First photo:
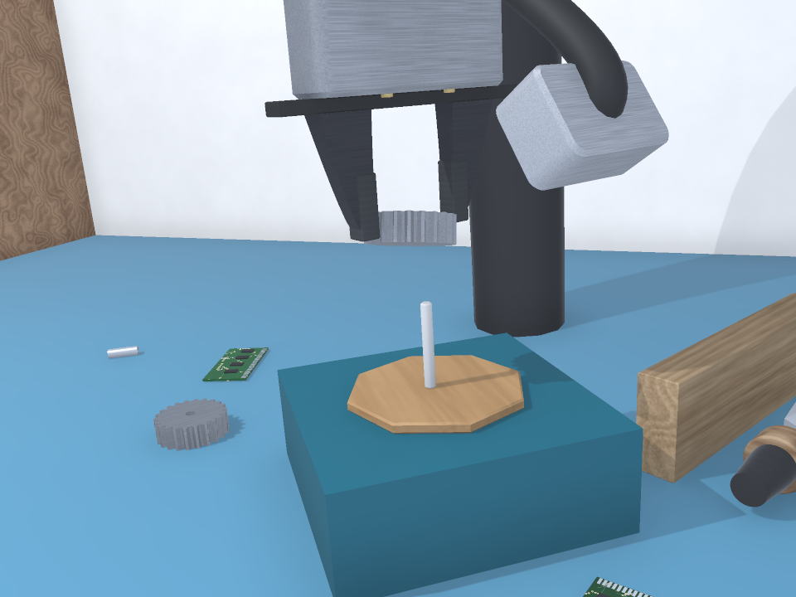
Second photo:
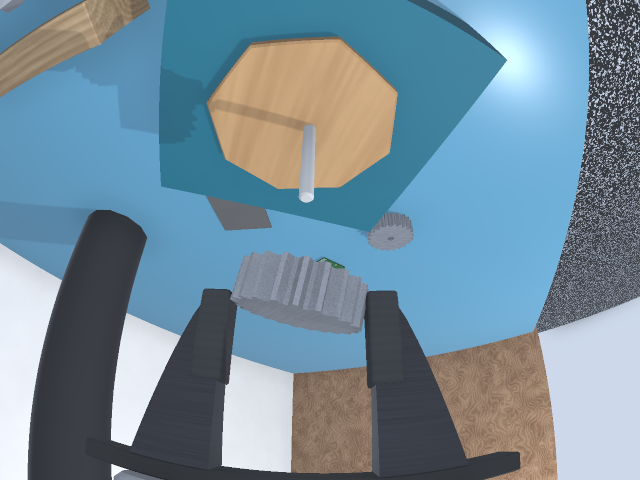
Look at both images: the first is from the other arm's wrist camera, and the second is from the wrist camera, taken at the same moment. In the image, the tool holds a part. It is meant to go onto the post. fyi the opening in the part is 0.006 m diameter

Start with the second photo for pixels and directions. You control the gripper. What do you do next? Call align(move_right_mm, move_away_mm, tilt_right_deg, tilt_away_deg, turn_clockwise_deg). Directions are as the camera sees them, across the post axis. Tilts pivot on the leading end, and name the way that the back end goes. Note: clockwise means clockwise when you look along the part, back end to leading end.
align(-0.5, -9.7, 11, -10, 0)
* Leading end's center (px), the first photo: [410, 244]
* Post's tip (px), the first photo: [425, 302]
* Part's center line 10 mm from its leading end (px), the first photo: [410, 222]
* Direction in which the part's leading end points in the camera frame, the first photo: [-0.01, 1.00, 0.03]
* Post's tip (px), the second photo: [306, 198]
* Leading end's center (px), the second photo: [304, 278]
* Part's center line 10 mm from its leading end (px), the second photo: [297, 307]
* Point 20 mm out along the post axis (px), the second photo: [304, 246]
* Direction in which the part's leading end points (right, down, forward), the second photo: [0.21, -0.89, 0.40]
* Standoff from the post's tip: 26.4 mm
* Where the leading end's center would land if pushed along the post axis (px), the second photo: [306, 215]
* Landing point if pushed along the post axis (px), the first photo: [413, 298]
